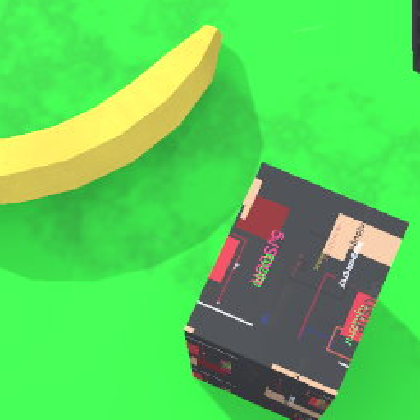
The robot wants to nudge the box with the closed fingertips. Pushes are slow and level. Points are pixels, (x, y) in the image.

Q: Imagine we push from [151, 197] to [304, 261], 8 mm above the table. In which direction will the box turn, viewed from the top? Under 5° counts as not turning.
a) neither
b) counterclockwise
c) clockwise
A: c
